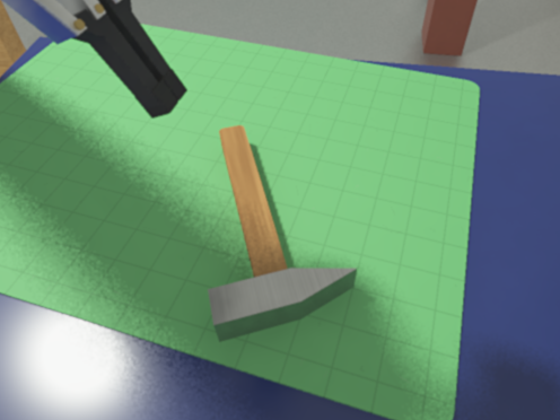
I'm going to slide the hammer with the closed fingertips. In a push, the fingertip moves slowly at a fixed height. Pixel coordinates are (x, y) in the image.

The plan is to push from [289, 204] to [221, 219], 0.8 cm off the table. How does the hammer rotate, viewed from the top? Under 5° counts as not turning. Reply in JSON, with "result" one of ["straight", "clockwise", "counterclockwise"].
{"result": "counterclockwise"}
